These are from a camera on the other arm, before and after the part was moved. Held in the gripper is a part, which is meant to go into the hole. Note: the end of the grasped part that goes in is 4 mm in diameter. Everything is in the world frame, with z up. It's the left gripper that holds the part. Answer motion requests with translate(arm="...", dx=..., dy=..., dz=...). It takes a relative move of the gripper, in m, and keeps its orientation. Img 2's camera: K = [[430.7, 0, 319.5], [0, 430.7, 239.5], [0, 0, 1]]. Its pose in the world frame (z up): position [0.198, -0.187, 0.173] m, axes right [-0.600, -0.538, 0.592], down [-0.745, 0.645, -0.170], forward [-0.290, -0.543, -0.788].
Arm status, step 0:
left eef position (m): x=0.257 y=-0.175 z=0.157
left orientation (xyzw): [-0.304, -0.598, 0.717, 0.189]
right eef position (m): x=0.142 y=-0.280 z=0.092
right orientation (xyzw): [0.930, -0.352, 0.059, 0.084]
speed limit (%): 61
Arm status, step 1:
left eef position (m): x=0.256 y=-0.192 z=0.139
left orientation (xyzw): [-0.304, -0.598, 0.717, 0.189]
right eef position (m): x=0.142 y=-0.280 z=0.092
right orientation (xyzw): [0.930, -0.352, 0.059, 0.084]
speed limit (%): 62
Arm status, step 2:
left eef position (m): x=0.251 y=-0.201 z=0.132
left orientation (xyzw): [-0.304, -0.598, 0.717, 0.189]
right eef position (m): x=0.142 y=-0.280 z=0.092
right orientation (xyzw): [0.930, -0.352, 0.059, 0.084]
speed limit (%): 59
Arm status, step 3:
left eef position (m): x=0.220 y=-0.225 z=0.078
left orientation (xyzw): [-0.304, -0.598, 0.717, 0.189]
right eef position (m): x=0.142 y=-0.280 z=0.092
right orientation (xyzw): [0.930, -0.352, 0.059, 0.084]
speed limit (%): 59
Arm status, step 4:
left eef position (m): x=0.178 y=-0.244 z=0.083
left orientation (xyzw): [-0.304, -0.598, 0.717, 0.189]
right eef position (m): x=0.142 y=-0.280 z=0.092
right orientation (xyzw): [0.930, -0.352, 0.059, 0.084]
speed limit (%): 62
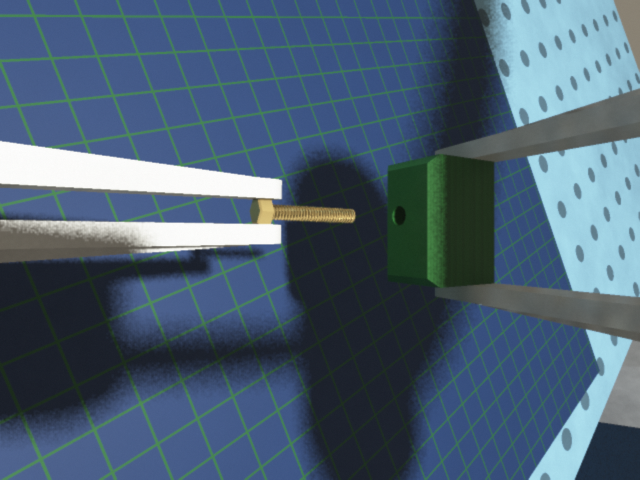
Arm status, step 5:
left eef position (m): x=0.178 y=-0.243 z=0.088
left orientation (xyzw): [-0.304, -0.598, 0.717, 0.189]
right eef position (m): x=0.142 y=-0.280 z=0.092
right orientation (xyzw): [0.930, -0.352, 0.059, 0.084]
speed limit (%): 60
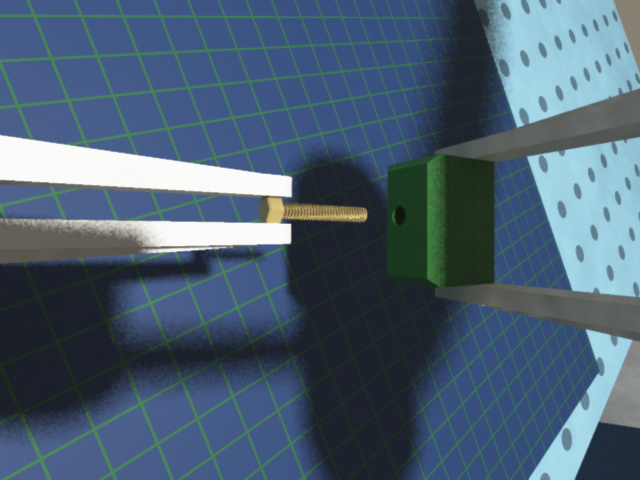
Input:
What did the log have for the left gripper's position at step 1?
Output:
x=0.256 y=-0.192 z=0.139
